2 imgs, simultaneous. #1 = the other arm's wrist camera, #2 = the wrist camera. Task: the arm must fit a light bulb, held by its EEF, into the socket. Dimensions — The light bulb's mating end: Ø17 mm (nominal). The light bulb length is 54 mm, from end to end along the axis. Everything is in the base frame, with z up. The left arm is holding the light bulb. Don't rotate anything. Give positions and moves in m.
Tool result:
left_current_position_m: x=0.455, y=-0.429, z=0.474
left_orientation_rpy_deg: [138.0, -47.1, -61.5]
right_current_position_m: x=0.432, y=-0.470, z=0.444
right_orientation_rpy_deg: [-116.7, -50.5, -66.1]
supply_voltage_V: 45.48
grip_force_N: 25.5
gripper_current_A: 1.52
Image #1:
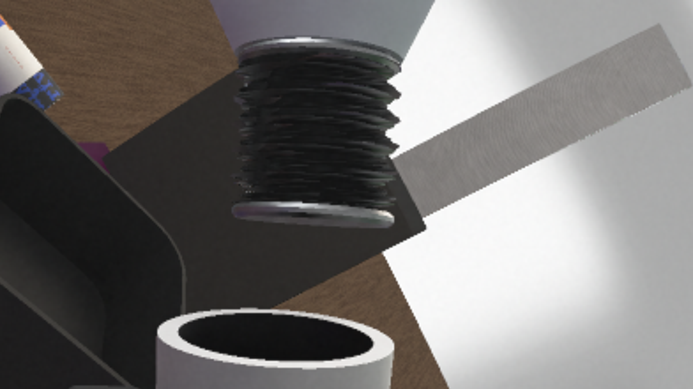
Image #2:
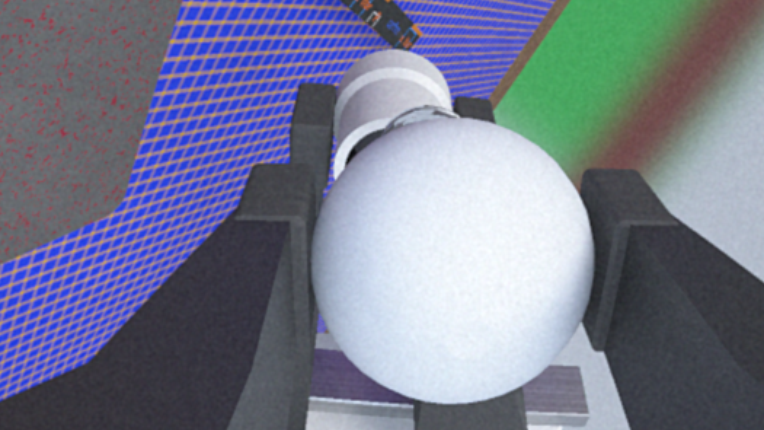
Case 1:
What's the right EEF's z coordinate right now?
0.444
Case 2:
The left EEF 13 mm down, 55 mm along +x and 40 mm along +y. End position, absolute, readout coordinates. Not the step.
x=0.510, y=-0.389, z=0.461
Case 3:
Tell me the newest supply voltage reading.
45.48 V
